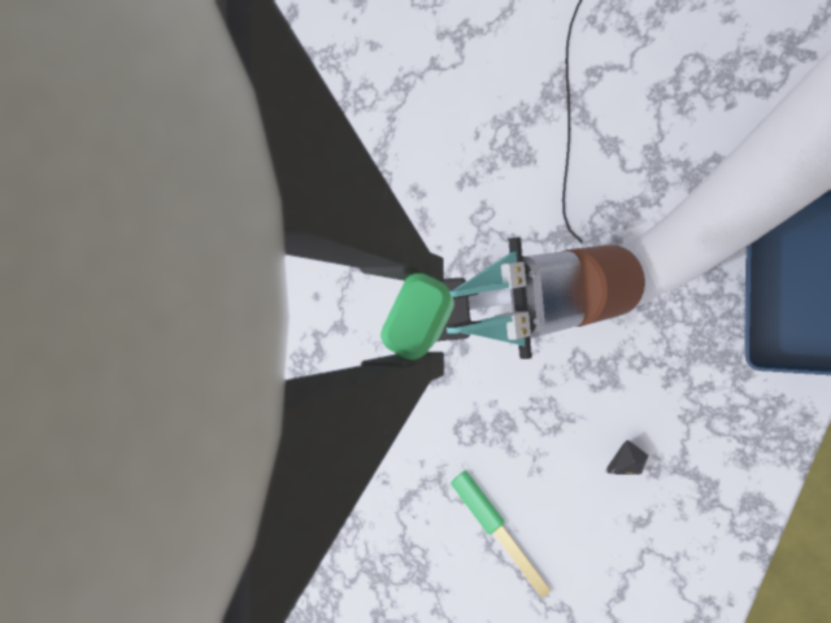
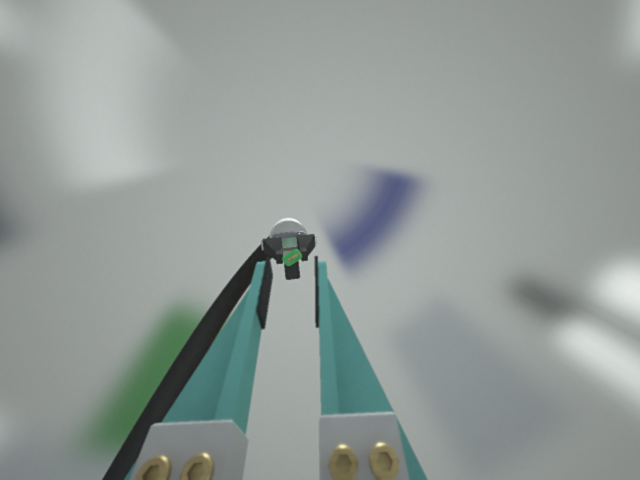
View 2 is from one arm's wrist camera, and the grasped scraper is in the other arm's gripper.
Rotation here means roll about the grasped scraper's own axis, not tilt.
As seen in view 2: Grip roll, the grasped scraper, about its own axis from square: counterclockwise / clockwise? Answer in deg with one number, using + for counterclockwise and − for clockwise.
26
